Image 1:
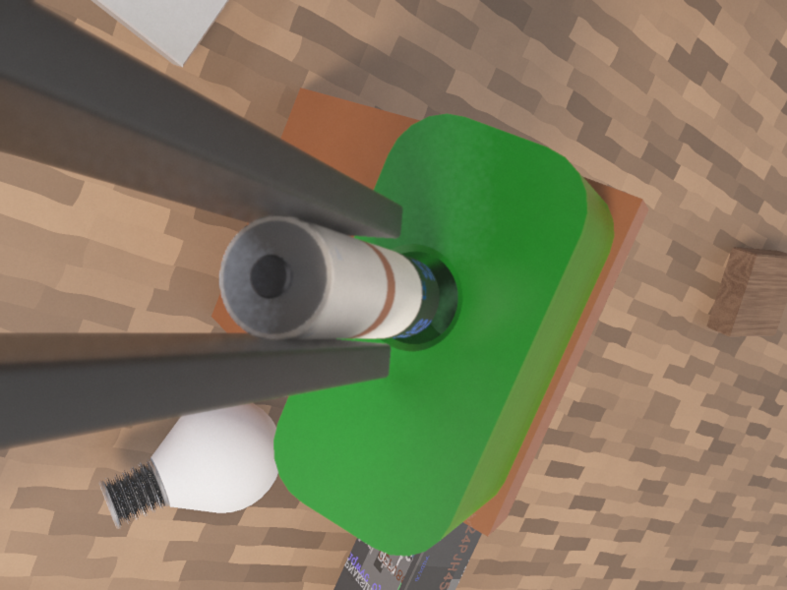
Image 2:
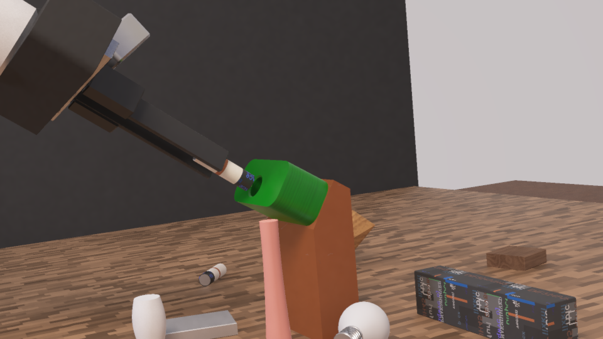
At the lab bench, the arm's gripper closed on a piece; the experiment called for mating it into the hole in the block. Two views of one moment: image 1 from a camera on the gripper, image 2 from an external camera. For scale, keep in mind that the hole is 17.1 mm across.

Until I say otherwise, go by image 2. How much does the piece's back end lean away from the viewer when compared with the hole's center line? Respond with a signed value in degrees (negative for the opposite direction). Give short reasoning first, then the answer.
Tip at [249, 183]
20 mm back along its center line: [229, 171]
If it were straight, that would be at [229, 173]
The difference has a component of 0.6 px away from the viewer
At about 0.48 px/mm, that's 0.6 / 0.48 = 1.2 mm
Its back end leans asin(1.2 / 20) = 3° that way, so its tip points toward the viewer
Final answer: 3
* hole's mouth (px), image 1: [411, 297]
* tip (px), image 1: [400, 296]
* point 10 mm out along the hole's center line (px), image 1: [389, 295]
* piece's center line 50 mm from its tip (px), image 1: [273, 277]
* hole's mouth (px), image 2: [255, 186]
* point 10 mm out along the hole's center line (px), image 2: [245, 181]
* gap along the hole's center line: 5.4 mm
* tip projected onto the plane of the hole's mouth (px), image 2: [255, 186]
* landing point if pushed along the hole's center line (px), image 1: [411, 297]
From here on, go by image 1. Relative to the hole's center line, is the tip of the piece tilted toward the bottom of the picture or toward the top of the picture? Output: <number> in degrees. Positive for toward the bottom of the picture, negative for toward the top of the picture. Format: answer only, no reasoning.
1
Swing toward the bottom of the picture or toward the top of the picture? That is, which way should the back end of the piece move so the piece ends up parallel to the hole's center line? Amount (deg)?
down, 1 deg
